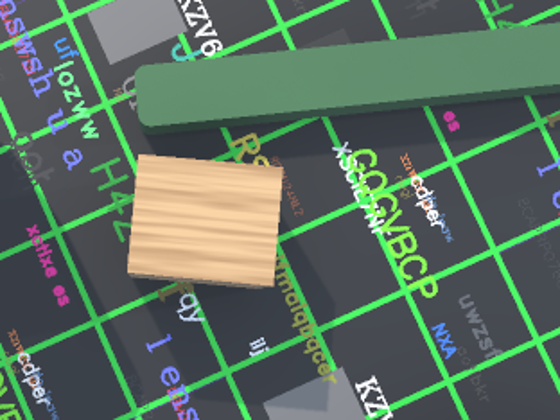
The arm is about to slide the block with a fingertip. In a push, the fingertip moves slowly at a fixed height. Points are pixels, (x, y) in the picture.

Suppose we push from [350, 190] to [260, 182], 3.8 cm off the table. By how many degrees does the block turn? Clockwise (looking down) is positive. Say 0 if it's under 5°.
-25

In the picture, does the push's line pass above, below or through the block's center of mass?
Above it

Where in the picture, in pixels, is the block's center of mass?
[201, 226]

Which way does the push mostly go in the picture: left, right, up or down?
left
